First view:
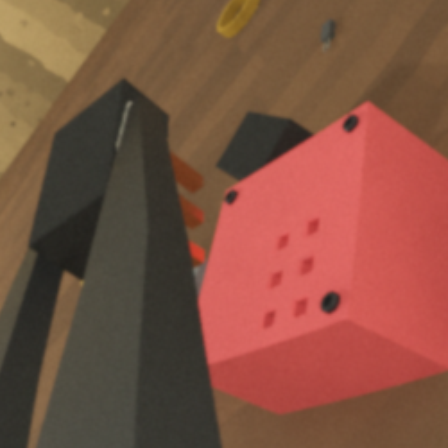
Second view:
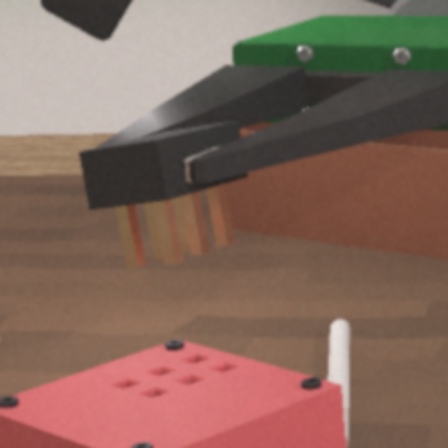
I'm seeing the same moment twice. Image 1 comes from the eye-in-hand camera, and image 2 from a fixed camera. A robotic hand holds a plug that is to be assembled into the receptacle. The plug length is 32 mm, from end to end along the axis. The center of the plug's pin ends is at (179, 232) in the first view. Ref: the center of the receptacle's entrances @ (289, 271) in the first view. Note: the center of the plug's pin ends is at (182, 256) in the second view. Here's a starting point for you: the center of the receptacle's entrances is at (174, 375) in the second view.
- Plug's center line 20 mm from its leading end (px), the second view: (168, 180)
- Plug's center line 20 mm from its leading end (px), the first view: (116, 187)
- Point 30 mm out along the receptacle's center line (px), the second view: (164, 266)
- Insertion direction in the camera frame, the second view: [0.07, 0.97, 0.25]
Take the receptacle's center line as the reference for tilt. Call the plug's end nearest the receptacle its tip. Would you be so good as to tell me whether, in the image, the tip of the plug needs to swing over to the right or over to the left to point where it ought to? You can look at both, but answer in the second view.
It needs to swing 5° over to the left.
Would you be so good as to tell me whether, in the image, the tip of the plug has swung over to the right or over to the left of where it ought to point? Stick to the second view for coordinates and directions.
It has swung 5° over to the right.
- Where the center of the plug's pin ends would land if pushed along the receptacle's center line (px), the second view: (192, 372)
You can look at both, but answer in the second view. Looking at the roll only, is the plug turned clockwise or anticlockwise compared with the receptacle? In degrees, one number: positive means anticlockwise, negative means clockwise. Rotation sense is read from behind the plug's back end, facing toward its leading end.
+16
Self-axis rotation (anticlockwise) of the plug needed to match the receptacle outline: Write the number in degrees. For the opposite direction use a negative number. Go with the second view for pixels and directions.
-16
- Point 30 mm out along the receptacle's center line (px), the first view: (195, 218)
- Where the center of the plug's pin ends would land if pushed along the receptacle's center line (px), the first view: (281, 288)
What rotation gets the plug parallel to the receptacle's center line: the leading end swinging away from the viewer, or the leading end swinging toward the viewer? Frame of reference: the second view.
Away
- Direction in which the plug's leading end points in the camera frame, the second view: [0.17, 0.98, 0.11]
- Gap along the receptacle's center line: 3.21 cm
